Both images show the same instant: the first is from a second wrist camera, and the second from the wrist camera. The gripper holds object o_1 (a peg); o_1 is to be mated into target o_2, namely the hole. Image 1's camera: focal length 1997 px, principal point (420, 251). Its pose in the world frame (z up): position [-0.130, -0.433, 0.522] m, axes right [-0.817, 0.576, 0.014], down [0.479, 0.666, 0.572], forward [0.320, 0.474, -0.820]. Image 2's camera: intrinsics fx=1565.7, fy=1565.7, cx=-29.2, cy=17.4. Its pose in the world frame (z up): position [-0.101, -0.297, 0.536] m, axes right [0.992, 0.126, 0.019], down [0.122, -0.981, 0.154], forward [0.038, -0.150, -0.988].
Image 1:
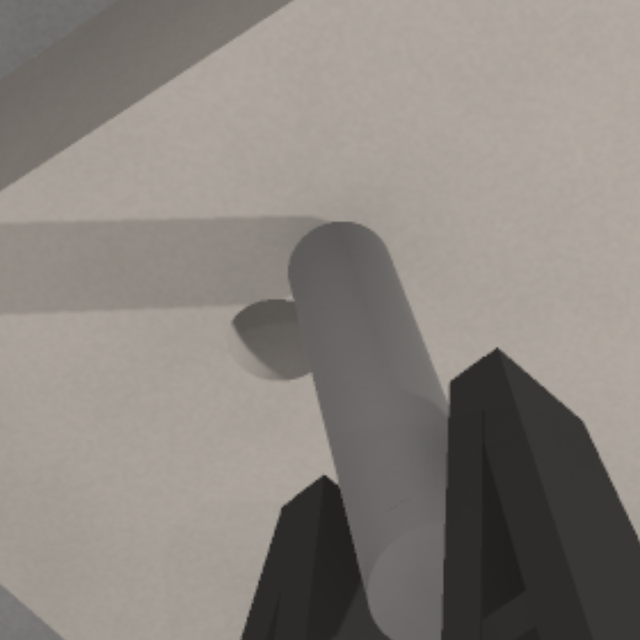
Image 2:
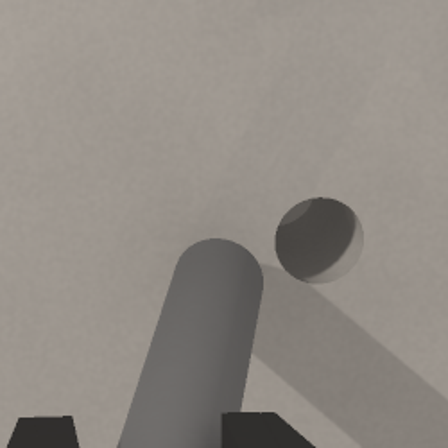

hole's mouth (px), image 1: (278, 340)
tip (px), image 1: (340, 270)
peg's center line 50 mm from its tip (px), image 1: (420, 523)
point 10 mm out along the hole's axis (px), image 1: (273, 405)
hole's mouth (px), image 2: (319, 240)
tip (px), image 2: (218, 280)
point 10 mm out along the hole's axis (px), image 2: (342, 268)
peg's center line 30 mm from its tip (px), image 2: (186, 408)
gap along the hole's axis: 3.0 mm
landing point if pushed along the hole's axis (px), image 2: (213, 271)
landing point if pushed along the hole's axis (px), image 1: (340, 251)
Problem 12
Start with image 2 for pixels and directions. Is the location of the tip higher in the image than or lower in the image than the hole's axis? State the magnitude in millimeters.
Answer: lower, 3.5 mm
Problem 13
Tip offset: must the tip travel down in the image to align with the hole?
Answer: no
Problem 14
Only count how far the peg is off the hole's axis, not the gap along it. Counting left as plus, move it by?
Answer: -11.7 mm
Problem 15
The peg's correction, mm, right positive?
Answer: 11.7 mm
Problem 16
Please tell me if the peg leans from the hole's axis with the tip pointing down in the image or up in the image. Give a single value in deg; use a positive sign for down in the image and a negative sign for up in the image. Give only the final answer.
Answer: -5.2
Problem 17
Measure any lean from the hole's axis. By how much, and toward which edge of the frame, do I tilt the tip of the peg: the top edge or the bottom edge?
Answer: 5.2° toward the bottom edge
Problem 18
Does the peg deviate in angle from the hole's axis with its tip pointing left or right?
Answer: right
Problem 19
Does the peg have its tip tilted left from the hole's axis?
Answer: no
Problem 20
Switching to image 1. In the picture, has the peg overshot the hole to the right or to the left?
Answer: It has overshot to the right.
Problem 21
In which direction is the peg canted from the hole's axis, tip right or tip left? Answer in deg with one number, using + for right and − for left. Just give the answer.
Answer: -6.7
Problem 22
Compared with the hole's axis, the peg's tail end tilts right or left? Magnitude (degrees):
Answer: right, 6.7°
